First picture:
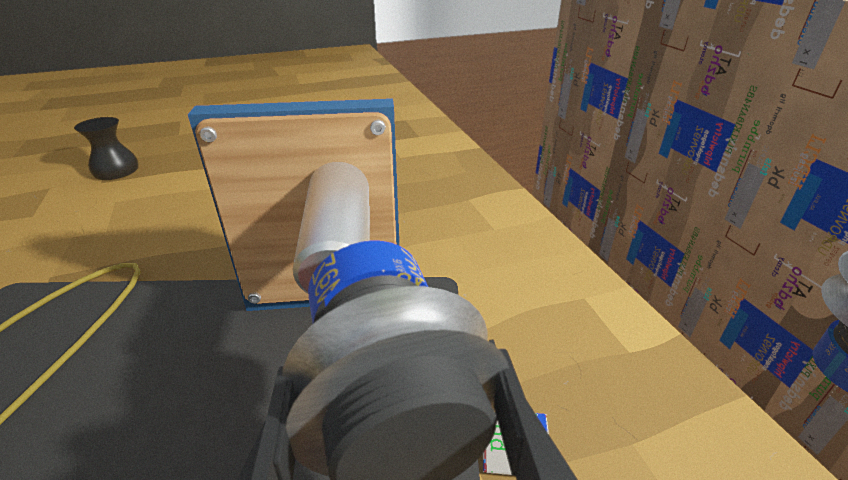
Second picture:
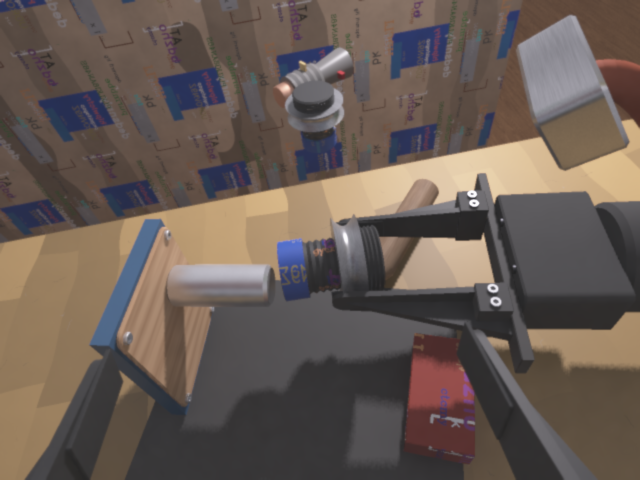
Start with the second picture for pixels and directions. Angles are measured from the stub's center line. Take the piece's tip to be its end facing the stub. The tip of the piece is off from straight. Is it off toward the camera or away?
toward

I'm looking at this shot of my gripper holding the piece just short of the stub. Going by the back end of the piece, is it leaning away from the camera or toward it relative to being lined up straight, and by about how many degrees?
Away from the camera, 7°

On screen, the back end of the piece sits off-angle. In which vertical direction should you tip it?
Down

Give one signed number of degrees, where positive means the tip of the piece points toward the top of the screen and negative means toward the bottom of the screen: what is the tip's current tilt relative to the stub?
-9

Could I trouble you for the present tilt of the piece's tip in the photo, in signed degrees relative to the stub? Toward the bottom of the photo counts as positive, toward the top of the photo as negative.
+9°

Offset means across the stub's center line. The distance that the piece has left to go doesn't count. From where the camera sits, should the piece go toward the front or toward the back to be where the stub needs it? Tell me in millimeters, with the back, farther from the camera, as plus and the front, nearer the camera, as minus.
-7.5 mm

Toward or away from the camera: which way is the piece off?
Away from the camera

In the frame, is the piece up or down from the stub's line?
It's up from the line in the frame.

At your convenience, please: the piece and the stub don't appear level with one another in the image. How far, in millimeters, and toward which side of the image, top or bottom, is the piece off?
Toward the top, 8.6 mm
